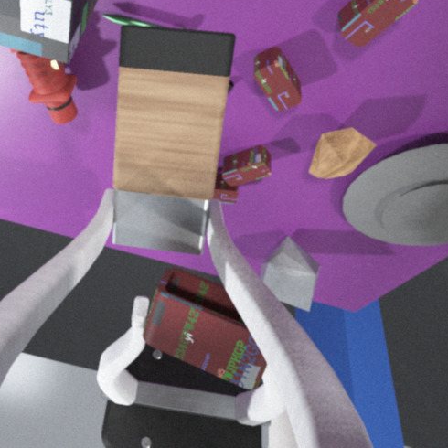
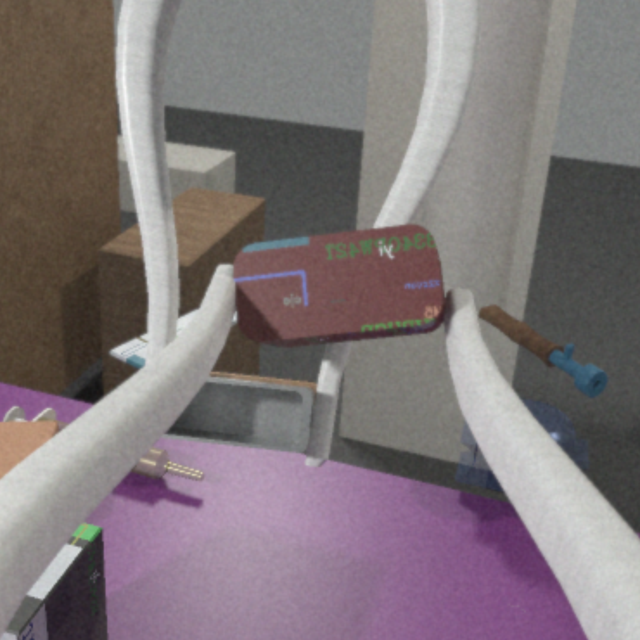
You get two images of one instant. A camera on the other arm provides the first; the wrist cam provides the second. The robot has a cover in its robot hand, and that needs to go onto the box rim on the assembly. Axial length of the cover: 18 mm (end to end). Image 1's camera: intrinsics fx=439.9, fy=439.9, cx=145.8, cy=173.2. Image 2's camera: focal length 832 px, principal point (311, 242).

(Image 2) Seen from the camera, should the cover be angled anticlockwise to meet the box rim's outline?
No
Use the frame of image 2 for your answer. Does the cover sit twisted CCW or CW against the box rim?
It sits twisted 11° CCW.
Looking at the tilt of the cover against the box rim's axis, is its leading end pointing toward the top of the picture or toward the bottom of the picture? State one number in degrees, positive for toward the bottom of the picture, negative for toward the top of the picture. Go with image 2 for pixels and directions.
2
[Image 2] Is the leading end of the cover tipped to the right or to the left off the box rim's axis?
Right
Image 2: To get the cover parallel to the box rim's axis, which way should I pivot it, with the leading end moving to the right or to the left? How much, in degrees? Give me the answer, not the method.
10 degrees left
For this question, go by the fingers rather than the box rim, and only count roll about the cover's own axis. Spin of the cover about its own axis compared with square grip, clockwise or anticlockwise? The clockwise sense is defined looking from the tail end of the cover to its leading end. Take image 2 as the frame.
Anticlockwise
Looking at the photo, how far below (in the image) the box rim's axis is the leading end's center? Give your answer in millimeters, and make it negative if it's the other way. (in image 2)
-22.6
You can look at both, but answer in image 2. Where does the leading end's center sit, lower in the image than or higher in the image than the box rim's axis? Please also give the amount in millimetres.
22.6 mm higher
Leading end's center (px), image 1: (219, 300)
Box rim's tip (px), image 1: (158, 240)
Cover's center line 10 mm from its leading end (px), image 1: (209, 327)
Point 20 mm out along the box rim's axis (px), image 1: (153, 290)
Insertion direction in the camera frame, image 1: [0.08, -0.94, -0.34]
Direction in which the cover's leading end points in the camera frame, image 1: [0.25, -0.91, -0.33]
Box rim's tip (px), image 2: (231, 412)
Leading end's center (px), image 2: (350, 295)
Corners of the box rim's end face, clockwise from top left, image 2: (157, 372), (313, 389), (306, 453), (148, 436)
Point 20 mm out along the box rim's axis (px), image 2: (217, 417)
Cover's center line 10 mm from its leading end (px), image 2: (341, 288)
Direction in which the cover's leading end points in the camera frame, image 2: [0.20, 0.19, 0.96]
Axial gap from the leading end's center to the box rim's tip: 3.4 mm
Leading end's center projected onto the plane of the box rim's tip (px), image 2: (349, 297)
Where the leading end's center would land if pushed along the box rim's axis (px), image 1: (221, 290)
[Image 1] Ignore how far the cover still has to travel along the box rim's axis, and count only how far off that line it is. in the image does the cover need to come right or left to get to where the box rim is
left
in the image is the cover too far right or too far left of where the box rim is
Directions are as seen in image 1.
too far right
